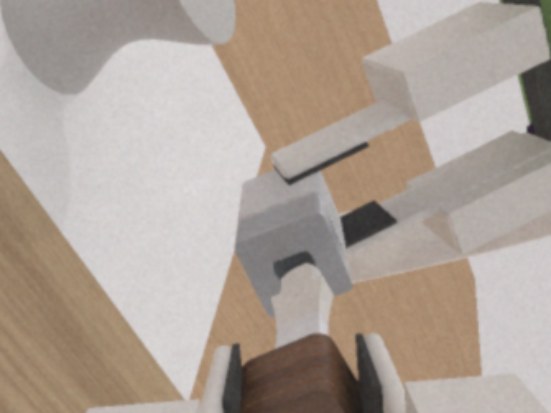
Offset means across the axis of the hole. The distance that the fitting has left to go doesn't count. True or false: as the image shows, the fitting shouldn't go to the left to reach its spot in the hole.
False
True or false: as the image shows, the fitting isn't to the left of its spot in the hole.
True
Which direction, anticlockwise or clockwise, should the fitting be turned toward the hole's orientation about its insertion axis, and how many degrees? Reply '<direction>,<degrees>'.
clockwise,5.1
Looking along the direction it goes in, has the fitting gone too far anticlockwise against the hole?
Yes
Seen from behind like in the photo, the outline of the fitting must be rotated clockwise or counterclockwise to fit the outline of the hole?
clockwise
